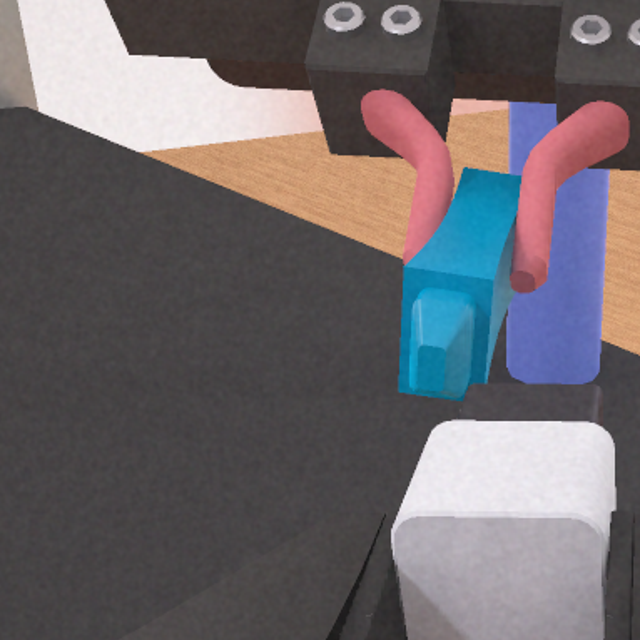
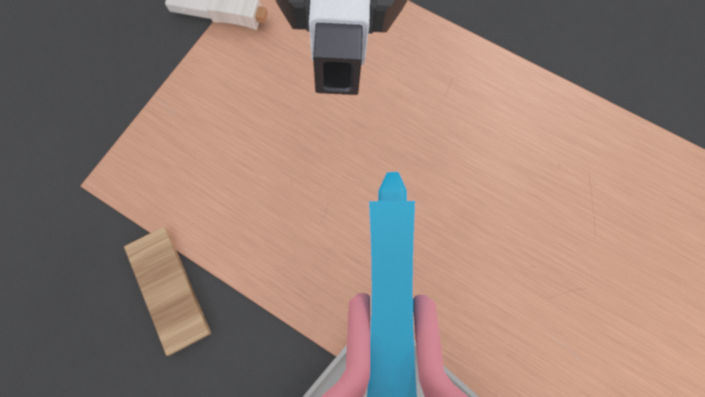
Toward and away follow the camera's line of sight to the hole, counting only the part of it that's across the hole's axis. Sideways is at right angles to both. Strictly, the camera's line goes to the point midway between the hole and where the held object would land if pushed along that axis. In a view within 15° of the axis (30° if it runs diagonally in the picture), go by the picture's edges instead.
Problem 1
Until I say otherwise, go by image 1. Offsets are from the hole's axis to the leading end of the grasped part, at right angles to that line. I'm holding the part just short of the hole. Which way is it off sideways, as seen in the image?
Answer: Left.

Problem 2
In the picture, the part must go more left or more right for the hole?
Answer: More right

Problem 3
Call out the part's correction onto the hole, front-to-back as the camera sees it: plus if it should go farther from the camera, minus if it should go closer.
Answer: -7 mm

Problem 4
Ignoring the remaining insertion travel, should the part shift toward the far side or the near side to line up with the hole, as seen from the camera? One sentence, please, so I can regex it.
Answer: It should shift toward the near side.

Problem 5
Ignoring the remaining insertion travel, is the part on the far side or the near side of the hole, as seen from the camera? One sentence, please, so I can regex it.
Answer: It is on the far side.
